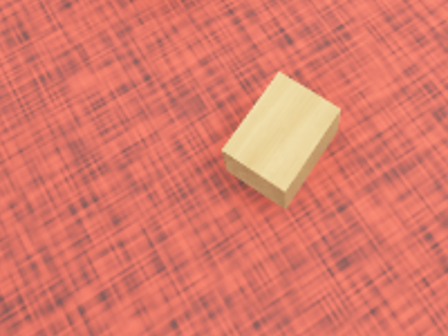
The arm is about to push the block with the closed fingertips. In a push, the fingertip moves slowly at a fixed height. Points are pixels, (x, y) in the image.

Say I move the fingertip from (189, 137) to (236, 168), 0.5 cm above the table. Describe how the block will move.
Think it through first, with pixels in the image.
In the image, it goes mostly right.
The center of mass is at (282, 140). Projected to the push's height, it's at (282, 146).
The push's line passes below the center of mass.
Pushing right, below the center of mass, turns it counterclockwise.
Answer: It slides, and turns counterclockwise by about 30° (seen from above).
